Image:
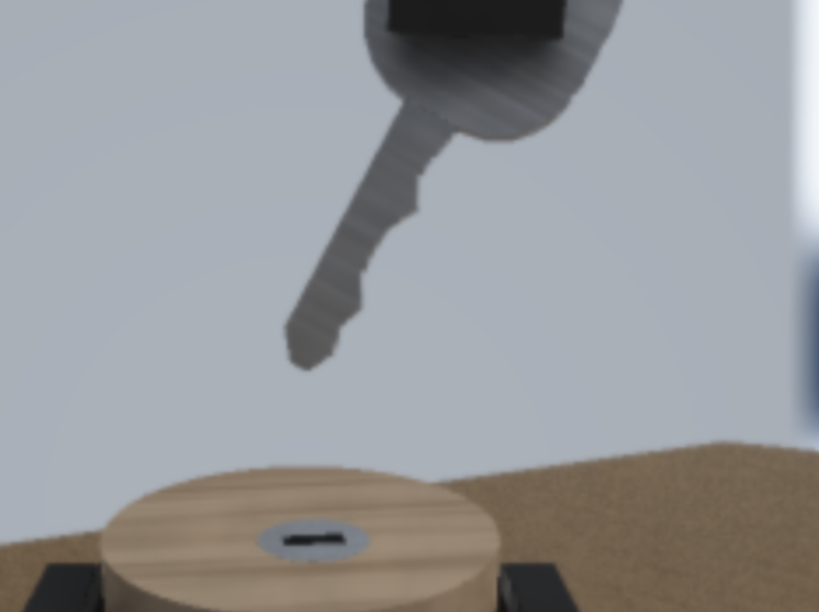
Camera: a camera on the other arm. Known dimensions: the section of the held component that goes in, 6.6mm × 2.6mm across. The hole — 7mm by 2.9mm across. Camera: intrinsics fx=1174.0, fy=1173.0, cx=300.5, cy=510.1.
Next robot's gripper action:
Swing the held component's rear end 29° left and 8° towards the camera, pivoting on its tip. Roll it 18° counterclockwise, as seen from its rear end. Shift the held component 1.4 mm right and 1.3 mm towards the camera. Then push it straight in.
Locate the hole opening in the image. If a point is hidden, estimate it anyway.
(313, 540)
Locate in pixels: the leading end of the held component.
(299, 366)
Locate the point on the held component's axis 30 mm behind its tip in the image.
(437, 109)
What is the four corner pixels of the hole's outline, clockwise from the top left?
(281, 536), (342, 533), (346, 543), (284, 546)
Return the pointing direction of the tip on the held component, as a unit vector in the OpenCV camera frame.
[-0.47, 0.86, 0.19]
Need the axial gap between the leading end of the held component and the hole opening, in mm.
19.7 mm
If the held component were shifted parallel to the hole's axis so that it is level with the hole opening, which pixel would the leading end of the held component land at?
(301, 535)
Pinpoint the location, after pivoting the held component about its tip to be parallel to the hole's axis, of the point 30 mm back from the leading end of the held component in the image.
(296, 69)
